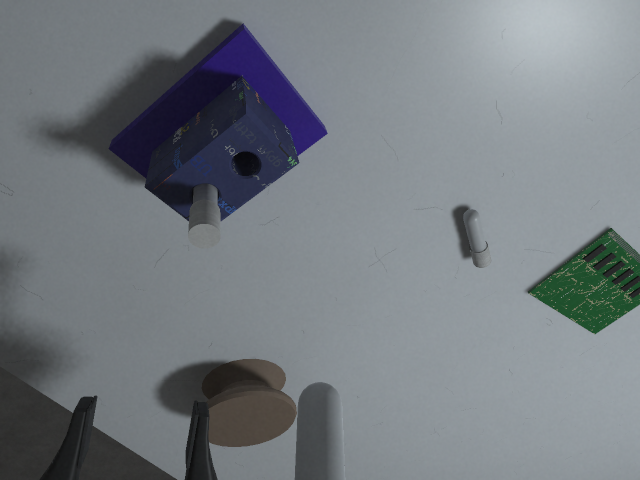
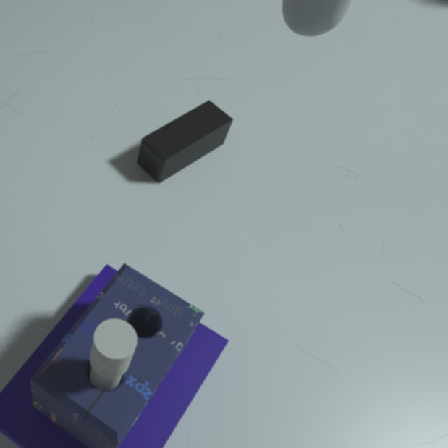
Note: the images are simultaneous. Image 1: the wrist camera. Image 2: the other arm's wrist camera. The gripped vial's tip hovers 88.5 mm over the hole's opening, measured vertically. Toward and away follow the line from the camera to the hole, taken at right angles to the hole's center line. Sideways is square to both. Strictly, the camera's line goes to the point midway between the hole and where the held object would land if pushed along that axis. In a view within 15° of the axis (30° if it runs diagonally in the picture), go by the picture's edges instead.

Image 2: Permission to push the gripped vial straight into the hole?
No. Swing the gripped vial's tail end 7.6 degrees to the right and 7.3 degrees further from the camera, pivoting on its tip. Shift the gripped vial 7 mm to the left and 7 mm nearer to the camera. Then slide it straight in.
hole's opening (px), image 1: (245, 165)
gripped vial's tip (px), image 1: (319, 385)
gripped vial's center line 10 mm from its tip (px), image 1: (319, 436)
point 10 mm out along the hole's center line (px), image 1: (247, 180)
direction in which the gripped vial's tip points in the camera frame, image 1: [0.00, -0.64, 0.77]
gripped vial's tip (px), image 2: (307, 29)
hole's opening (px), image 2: (143, 321)
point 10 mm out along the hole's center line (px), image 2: (149, 305)
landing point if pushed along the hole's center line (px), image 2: (173, 311)
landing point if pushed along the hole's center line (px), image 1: (273, 161)
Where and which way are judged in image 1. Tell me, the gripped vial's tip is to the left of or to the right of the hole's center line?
right
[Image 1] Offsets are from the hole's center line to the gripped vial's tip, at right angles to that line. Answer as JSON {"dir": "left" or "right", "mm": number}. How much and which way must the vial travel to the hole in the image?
{"dir": "left", "mm": 10}
